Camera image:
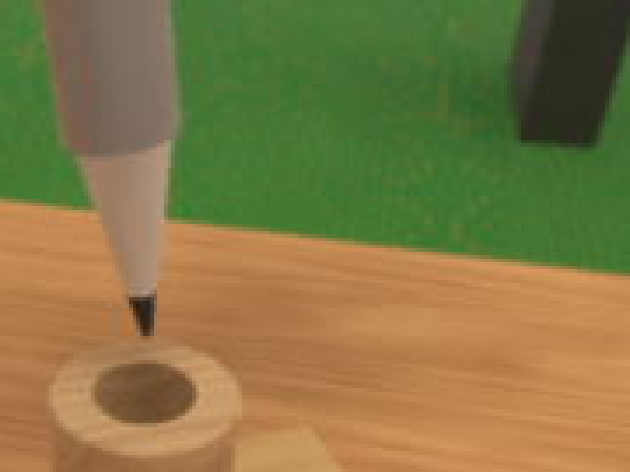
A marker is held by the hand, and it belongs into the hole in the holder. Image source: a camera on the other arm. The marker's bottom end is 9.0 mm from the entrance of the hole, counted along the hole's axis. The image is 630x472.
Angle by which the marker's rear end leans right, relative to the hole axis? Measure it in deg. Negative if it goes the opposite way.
-8
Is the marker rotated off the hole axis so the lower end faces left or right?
Right
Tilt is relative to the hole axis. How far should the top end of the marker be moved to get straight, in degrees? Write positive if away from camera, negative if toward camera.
-2°
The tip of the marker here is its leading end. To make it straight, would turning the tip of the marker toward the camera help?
No
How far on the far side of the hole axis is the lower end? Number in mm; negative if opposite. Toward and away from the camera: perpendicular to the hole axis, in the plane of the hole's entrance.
0
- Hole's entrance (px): (144,391)
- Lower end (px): (147,334)
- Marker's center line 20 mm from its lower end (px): (128,187)
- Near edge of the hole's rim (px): (143,424)
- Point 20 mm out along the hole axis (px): (148,258)
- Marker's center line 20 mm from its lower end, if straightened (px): (151,188)
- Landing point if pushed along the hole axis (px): (145,391)
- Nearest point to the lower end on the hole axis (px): (145,335)
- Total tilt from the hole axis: 8 degrees
